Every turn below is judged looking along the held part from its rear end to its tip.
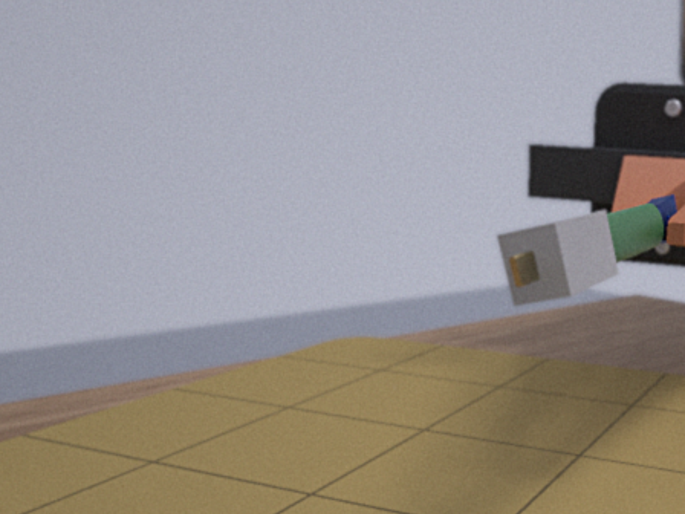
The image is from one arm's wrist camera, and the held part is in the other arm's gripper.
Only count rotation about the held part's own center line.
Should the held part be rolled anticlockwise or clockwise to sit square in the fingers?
anticlockwise

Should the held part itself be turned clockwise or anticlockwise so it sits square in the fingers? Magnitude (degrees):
16° anticlockwise
